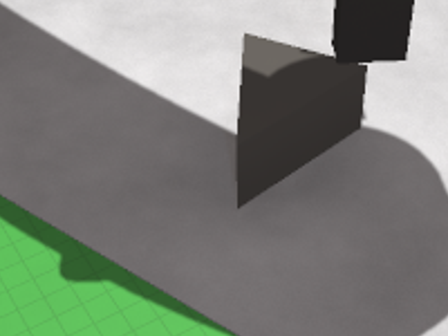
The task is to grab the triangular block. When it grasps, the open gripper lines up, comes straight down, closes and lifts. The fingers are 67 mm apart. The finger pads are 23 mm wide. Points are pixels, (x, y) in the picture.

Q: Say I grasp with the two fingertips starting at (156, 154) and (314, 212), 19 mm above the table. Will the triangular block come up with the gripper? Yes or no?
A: Yes
